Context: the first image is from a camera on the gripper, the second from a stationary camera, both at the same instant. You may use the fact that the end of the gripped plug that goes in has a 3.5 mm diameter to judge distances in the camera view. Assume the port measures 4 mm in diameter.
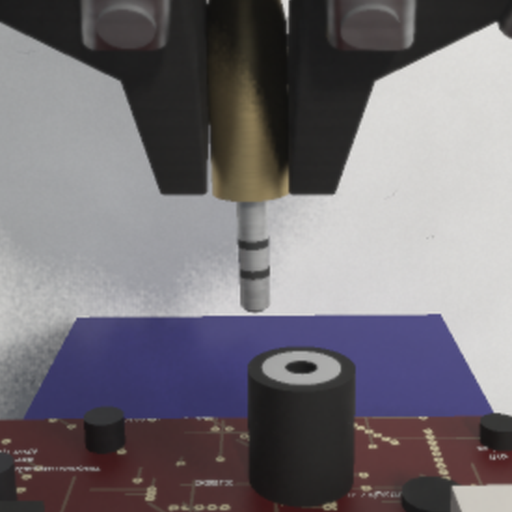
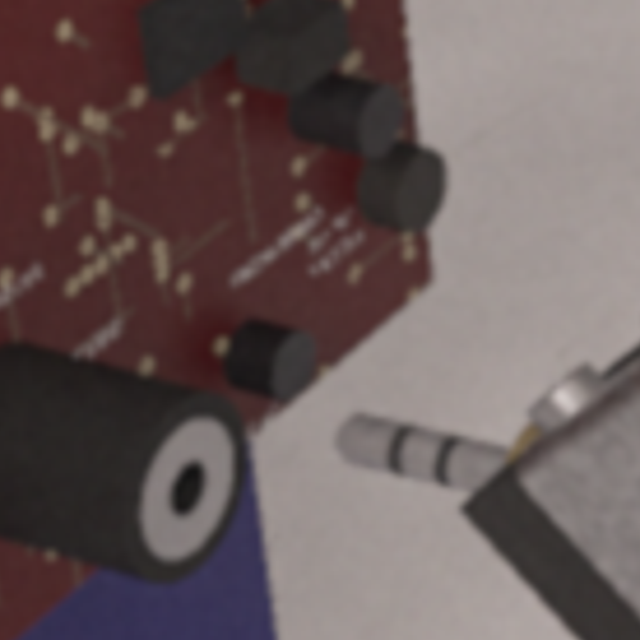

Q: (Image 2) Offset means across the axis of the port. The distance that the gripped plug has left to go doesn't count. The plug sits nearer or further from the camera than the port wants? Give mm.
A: Further, 2.0 mm.
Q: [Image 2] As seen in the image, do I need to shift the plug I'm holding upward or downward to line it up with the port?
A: downward
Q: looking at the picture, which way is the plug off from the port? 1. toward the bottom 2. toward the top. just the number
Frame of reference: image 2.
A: 2
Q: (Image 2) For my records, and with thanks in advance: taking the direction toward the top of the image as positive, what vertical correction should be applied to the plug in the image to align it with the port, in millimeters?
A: -6.2 mm
